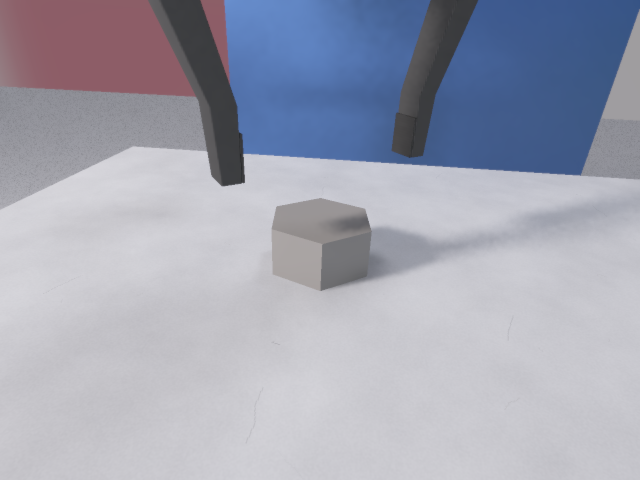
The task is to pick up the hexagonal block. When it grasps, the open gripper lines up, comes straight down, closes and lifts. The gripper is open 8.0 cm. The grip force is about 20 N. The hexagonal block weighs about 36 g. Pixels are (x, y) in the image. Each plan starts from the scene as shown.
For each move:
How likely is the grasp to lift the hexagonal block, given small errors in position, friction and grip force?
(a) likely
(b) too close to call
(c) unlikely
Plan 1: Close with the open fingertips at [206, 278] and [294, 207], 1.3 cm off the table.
c
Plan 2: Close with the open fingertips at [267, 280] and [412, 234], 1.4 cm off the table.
b
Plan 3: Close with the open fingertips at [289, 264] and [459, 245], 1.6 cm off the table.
c
